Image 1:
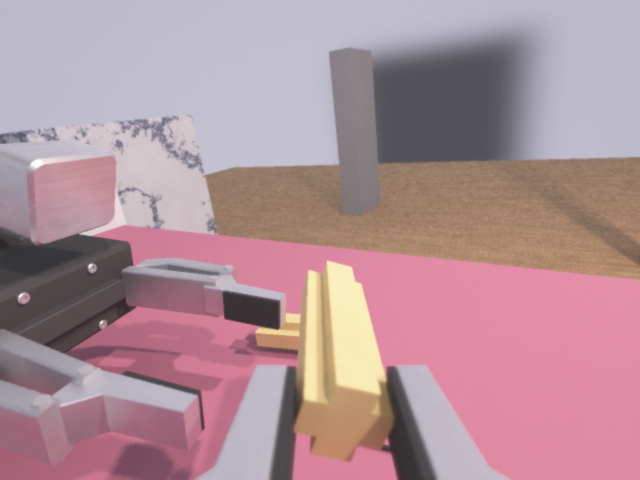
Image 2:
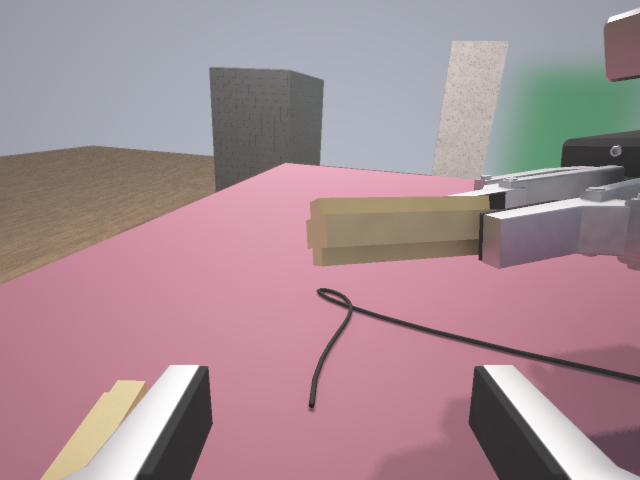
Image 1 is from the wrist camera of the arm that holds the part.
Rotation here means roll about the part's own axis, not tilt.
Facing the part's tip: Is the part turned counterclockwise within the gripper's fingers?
yes
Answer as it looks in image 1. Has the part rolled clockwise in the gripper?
yes
